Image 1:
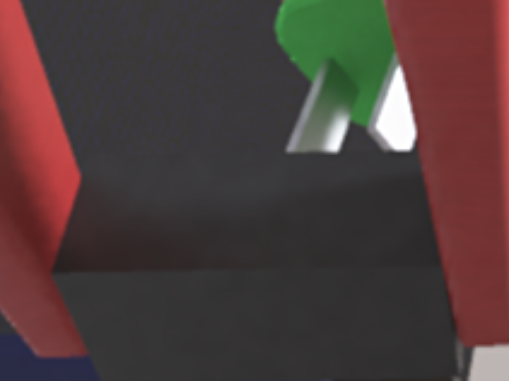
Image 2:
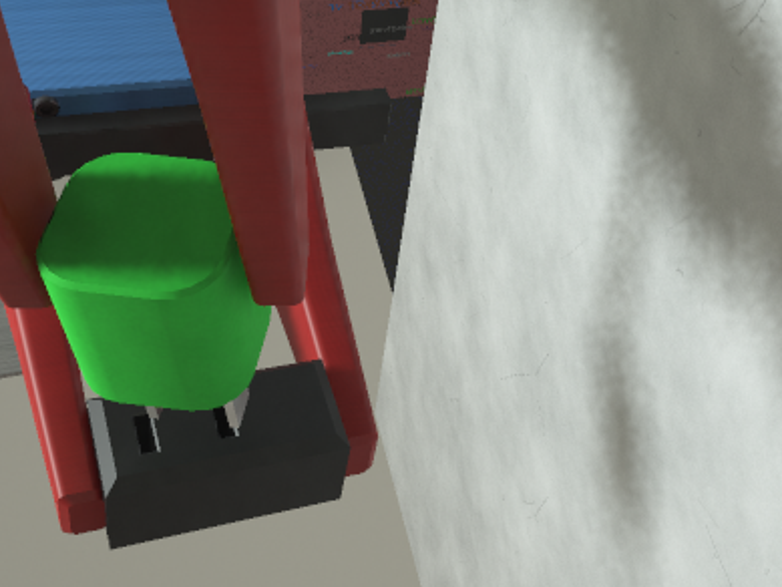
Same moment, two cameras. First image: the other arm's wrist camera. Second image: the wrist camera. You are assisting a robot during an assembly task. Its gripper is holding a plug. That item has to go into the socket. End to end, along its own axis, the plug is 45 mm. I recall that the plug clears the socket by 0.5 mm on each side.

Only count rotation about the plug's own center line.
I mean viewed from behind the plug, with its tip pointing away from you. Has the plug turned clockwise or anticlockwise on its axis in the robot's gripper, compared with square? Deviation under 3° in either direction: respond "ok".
Clockwise
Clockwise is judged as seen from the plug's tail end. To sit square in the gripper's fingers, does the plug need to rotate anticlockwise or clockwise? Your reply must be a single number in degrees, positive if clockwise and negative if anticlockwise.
-9
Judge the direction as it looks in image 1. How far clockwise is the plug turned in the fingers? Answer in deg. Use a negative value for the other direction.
-9
